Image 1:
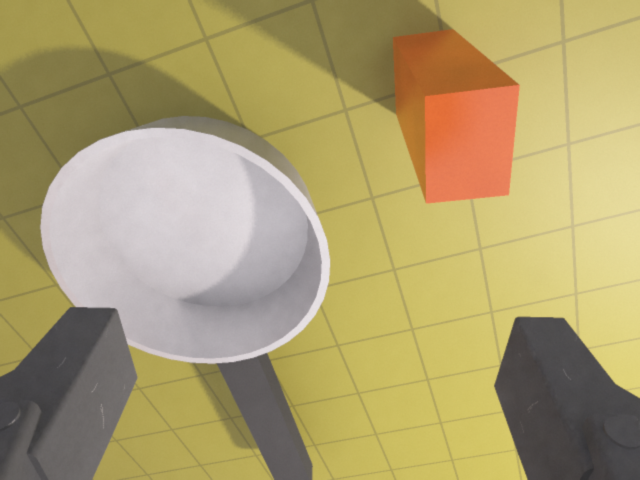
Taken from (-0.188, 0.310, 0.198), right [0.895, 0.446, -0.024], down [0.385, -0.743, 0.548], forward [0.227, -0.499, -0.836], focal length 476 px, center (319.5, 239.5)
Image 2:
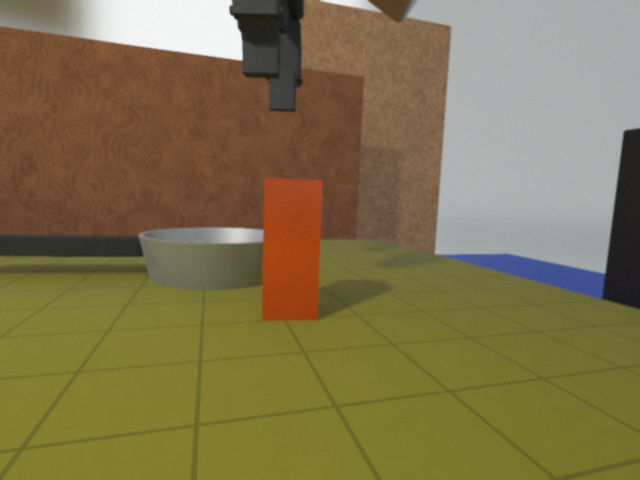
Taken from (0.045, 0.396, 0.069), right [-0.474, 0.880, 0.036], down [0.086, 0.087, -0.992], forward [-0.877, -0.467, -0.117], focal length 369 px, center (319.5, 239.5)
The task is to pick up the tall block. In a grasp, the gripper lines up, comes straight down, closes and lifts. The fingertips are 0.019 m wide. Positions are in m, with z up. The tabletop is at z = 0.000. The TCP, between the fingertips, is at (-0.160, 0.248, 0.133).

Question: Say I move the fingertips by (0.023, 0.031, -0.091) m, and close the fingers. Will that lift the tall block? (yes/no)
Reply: yes
